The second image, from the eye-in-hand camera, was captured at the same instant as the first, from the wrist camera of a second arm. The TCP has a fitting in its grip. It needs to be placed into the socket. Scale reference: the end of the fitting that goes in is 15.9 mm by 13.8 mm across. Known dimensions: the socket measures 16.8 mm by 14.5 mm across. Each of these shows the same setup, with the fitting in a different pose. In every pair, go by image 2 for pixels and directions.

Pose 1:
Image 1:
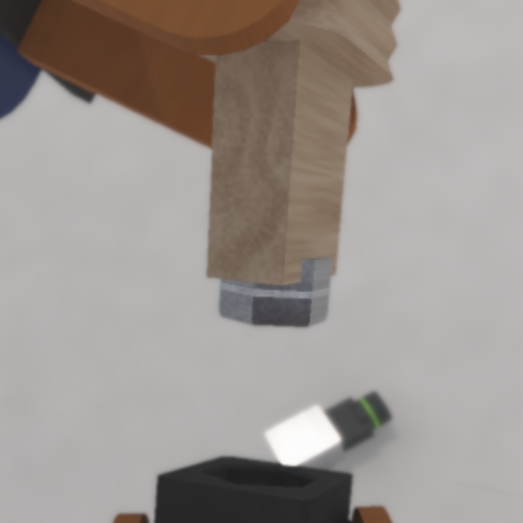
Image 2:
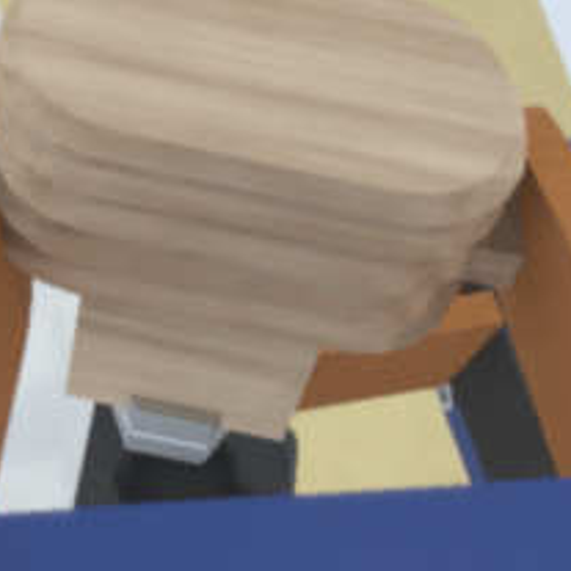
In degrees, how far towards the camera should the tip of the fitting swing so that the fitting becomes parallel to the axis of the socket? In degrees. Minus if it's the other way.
-0.5
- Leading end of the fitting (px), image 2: (174, 396)
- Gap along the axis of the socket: 22.7 mm

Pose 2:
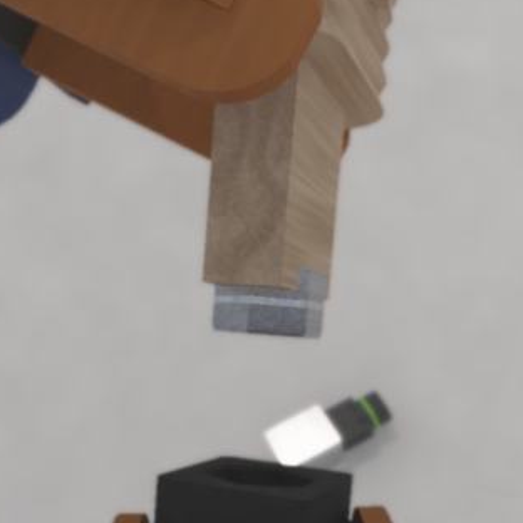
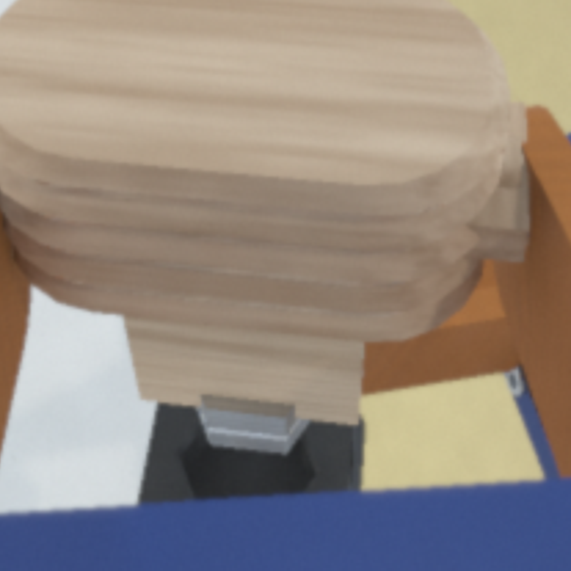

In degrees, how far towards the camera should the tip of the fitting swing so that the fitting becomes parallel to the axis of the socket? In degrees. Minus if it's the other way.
-0.1
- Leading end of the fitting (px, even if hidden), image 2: (257, 389)
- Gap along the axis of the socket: 20.4 mm
